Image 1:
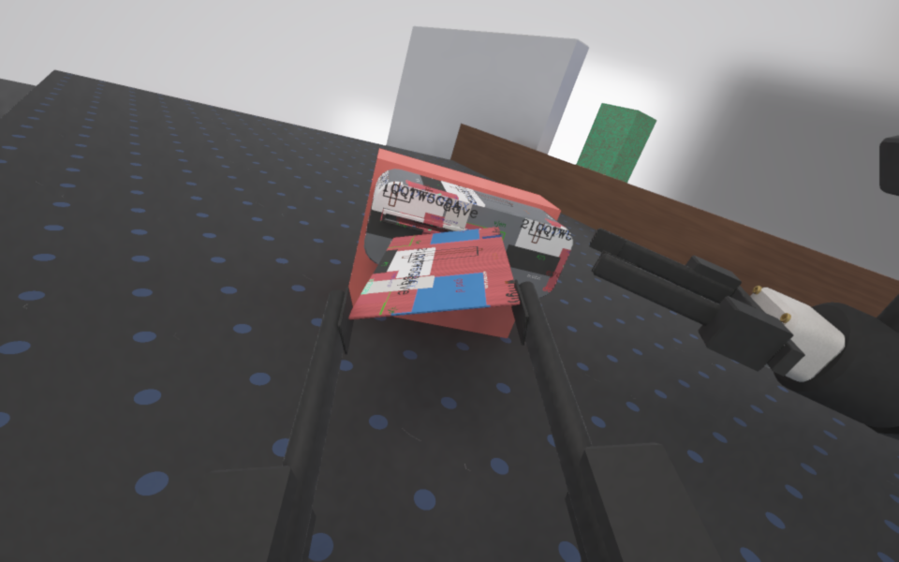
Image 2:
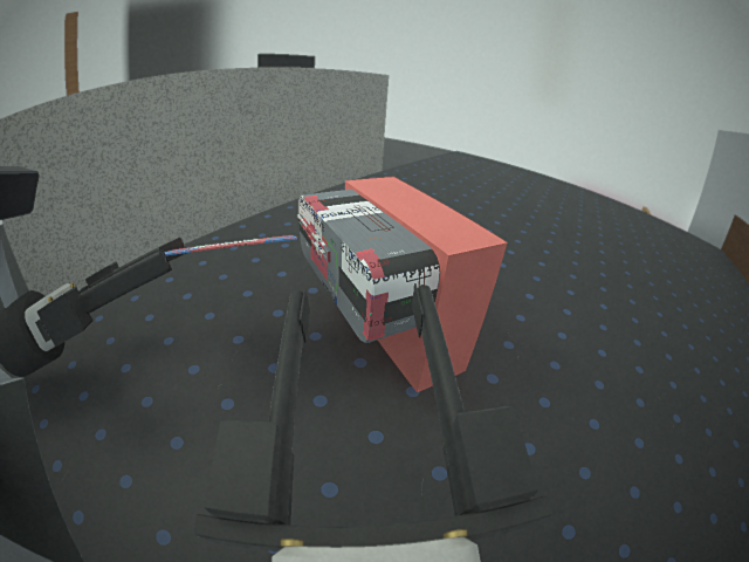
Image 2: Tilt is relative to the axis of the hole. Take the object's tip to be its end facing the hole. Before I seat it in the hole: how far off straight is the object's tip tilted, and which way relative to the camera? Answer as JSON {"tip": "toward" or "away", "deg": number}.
{"tip": "toward", "deg": 9}
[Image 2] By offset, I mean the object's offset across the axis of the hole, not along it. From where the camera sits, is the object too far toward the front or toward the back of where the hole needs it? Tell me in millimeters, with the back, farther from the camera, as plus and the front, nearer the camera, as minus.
-3.5 mm
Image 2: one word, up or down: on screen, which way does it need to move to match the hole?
down
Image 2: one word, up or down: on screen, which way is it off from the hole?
up
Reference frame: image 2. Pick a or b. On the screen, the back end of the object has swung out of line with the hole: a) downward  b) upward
b
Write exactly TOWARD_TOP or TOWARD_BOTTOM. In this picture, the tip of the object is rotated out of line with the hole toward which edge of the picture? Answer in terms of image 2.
TOWARD_BOTTOM
